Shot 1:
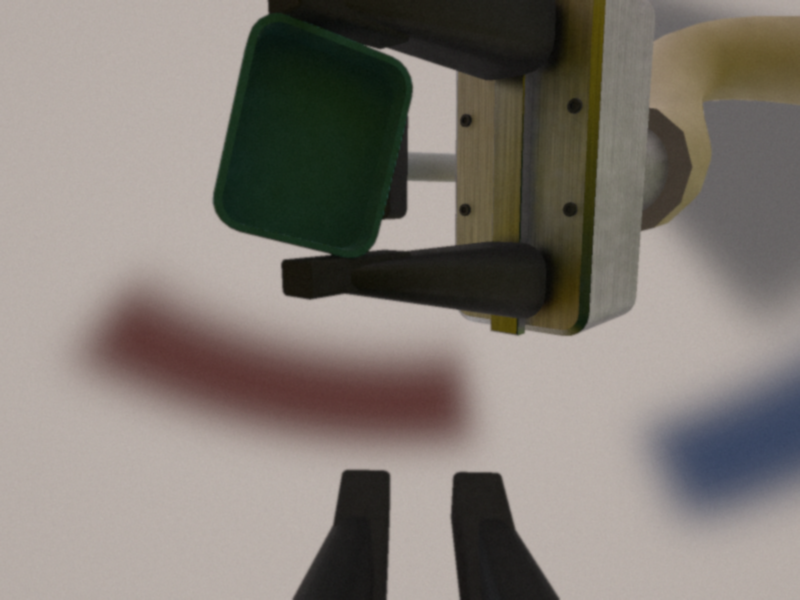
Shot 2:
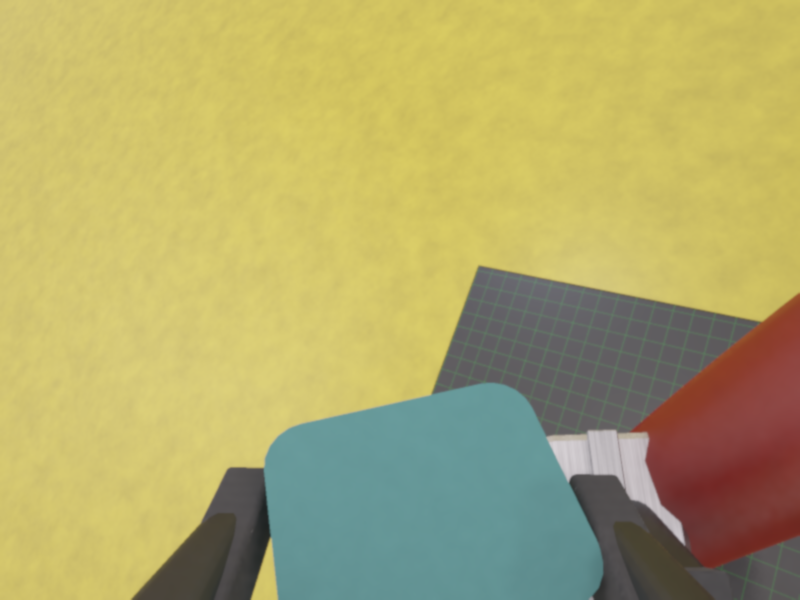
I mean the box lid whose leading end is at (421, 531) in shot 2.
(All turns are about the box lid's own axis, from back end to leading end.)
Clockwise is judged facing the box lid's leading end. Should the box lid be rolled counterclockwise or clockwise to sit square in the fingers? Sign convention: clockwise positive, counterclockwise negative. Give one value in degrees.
-16
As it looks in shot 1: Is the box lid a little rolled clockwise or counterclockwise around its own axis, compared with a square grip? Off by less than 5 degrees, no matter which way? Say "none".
Clockwise
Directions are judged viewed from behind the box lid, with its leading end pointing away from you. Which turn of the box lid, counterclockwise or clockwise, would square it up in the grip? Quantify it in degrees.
16 degrees clockwise
